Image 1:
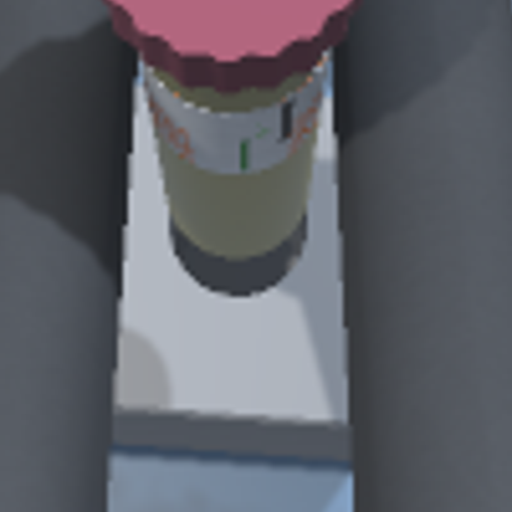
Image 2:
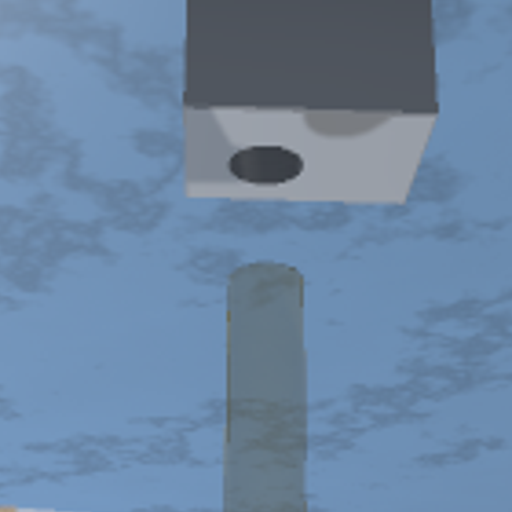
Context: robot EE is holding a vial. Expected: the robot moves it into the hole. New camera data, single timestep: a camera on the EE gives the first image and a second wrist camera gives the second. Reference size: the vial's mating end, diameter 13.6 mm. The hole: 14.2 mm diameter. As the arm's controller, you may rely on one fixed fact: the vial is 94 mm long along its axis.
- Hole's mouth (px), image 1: (238, 223)
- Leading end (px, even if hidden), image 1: (237, 183)
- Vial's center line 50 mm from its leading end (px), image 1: (234, 72)
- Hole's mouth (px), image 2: (266, 165)
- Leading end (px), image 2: (265, 276)
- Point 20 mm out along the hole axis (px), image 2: (265, 262)
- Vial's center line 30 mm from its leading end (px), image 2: (265, 436)
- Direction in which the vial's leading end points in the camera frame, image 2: [0.00, -0.93, 0.36]
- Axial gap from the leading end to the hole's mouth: 0.0227 m
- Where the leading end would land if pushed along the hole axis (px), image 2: (266, 166)
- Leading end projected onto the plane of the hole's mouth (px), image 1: (238, 220)
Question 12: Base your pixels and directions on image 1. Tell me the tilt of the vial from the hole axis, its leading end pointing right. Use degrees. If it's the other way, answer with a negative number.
0
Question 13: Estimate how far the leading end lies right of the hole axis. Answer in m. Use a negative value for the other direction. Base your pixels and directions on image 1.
0.0000
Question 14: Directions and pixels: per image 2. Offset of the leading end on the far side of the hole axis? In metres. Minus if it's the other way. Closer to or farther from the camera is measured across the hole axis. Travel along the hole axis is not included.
+0.0003
